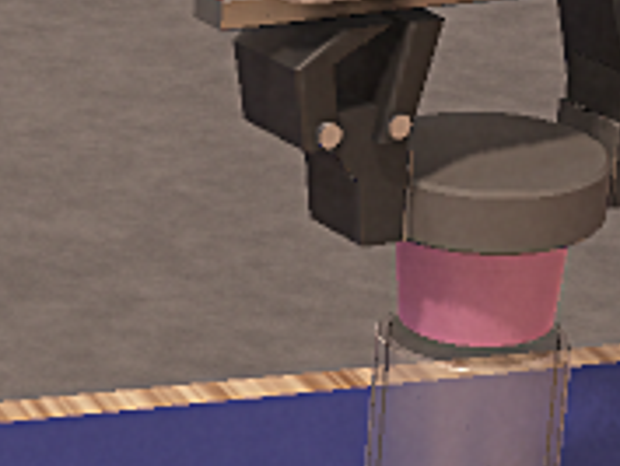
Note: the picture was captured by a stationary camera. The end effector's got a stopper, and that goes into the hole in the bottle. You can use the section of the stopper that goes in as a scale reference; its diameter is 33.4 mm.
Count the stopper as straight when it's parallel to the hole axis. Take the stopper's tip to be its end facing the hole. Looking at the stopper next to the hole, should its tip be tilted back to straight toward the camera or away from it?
Its tip should be tilted back toward the camera.
